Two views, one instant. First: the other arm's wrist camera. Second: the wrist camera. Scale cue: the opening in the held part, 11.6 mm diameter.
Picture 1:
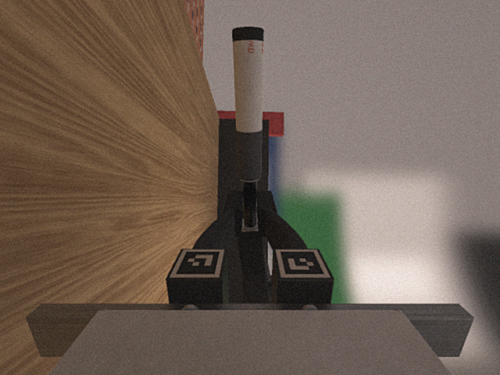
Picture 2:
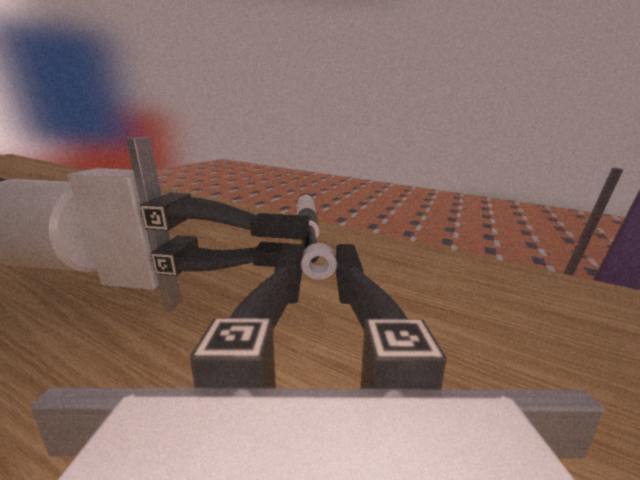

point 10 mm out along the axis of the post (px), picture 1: [250, 233]
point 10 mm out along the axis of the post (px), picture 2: [310, 263]
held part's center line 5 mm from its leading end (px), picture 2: [319, 262]
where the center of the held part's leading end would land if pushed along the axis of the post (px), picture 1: [250, 219]
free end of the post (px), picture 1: [250, 223]
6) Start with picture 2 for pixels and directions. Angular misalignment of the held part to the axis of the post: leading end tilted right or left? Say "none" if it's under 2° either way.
right
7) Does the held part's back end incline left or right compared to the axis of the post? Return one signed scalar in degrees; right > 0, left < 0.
-4.3
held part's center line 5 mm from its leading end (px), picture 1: [250, 228]
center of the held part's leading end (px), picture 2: [319, 257]
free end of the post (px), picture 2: [310, 255]
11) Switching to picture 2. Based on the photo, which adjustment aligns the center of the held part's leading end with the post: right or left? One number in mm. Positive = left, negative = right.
5.1
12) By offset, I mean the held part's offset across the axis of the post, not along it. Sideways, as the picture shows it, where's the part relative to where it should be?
Too far right
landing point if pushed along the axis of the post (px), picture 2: [318, 255]
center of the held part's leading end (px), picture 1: [250, 223]
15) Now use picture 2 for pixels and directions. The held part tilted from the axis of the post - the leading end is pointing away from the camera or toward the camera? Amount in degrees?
toward, 3.2°
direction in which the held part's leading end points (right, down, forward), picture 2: [0.00, -0.44, 0.90]
